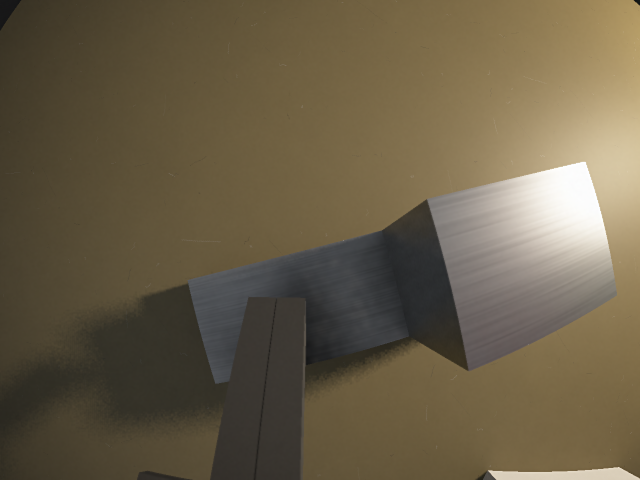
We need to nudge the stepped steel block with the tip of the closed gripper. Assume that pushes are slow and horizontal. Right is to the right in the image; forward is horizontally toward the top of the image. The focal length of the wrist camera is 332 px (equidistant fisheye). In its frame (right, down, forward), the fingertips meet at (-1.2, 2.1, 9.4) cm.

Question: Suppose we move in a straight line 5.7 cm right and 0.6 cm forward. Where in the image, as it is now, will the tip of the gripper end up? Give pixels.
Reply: (463, 291)

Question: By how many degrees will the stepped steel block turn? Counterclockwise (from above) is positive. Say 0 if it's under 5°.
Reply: 0
